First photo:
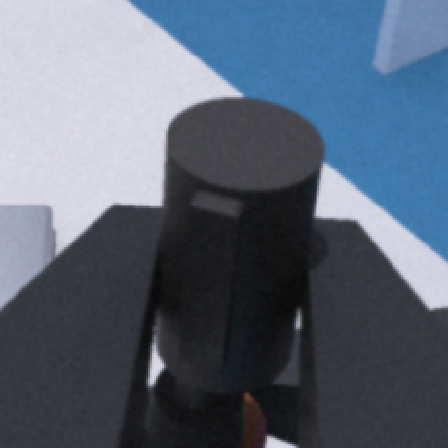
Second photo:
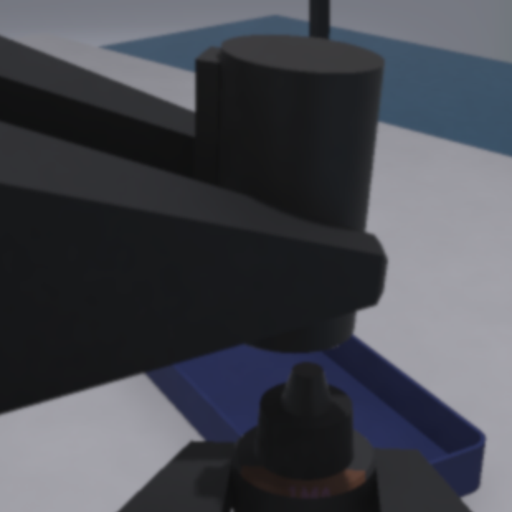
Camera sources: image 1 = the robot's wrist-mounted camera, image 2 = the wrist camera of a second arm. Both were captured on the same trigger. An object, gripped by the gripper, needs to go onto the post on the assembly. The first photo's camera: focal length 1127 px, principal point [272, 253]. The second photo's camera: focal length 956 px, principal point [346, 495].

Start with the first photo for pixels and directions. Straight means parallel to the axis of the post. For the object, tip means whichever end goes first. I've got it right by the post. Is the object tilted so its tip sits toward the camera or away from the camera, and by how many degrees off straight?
Tip toward the camera, 2°

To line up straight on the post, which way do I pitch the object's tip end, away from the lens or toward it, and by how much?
Away from the lens, 2°

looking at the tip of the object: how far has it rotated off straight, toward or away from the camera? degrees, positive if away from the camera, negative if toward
-2°

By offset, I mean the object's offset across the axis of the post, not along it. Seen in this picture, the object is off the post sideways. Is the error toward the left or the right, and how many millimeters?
Toward the right, 2.4 mm

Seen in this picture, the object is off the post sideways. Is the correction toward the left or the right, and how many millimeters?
Toward the left, 2.4 mm

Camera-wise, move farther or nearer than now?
Farther

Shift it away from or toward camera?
Away
